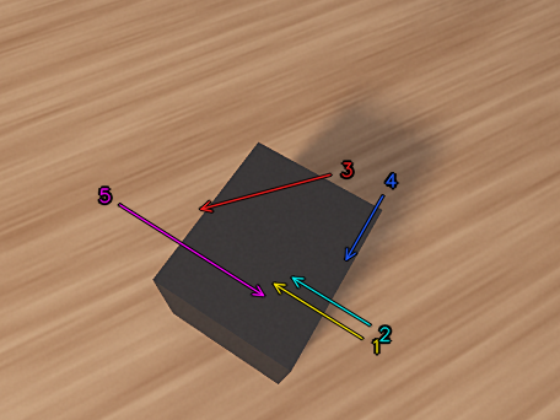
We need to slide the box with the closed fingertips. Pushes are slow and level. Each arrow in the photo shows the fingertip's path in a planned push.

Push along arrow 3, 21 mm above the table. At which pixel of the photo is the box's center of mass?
(268, 266)

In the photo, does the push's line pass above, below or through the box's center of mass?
Above it

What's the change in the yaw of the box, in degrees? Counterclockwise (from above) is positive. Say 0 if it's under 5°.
40
